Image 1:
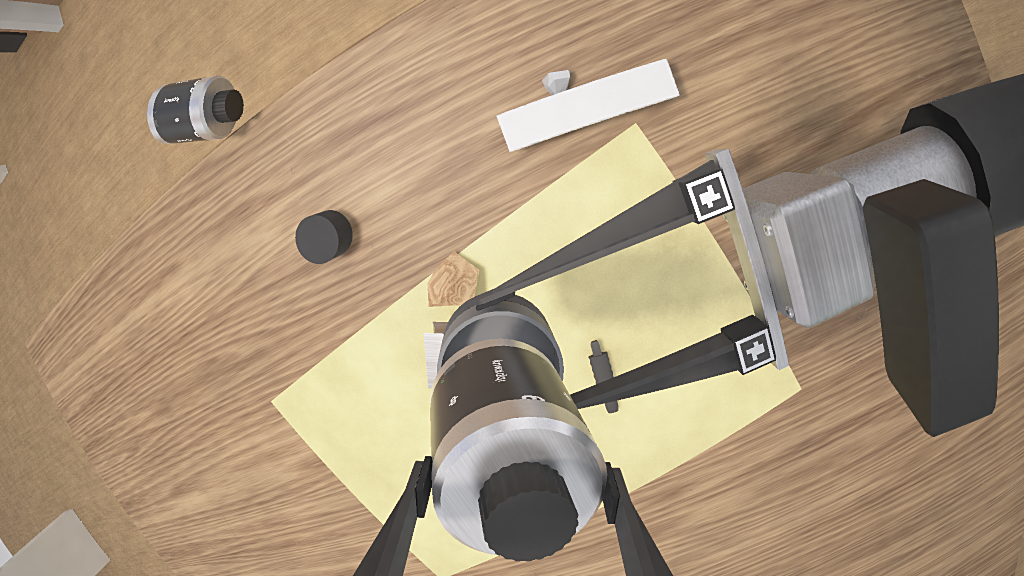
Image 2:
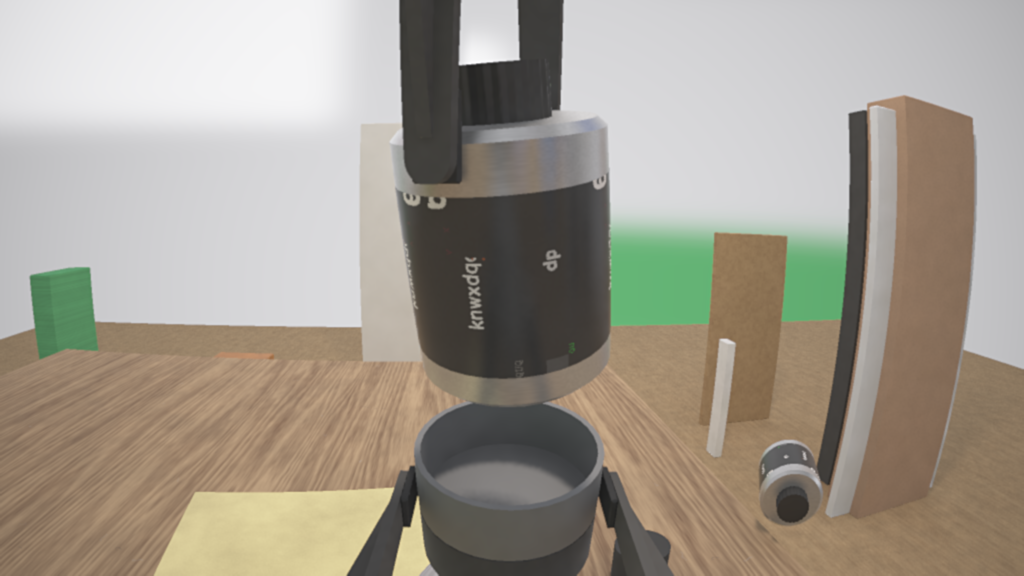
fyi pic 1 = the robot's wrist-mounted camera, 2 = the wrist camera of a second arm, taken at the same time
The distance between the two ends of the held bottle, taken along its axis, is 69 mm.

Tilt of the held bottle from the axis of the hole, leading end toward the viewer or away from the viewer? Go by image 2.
away

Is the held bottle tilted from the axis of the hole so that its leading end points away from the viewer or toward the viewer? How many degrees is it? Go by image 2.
3 degrees away

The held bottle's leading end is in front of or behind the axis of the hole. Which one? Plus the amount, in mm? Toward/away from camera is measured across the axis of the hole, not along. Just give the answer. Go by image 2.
2.2 mm behind

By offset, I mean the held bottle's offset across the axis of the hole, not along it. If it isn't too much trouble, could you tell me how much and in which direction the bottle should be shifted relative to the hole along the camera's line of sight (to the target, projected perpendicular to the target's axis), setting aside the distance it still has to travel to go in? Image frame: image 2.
2.2 mm toward the camera

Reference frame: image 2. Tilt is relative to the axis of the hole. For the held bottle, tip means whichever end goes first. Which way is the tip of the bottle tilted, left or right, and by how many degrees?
Right, 5 degrees

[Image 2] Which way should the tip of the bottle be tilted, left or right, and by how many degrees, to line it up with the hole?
Left, 5 degrees

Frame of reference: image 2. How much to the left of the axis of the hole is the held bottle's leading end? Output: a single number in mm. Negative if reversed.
-1.3

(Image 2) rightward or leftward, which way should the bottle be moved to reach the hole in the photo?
leftward
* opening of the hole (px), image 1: (500, 373)
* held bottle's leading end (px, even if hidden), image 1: (496, 397)
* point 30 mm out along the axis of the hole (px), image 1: (503, 404)
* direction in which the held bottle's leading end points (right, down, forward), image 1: [-0.15, -0.26, 0.95]
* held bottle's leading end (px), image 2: (516, 357)
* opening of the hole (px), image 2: (509, 445)
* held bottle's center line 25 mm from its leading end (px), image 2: (509, 261)
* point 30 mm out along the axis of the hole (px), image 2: (511, 343)
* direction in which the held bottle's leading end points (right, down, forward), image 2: [0.07, 0.92, 0.39]
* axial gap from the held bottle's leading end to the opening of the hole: 25.4 mm
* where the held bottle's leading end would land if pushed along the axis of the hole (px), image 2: (514, 440)
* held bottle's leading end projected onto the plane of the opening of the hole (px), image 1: (494, 372)
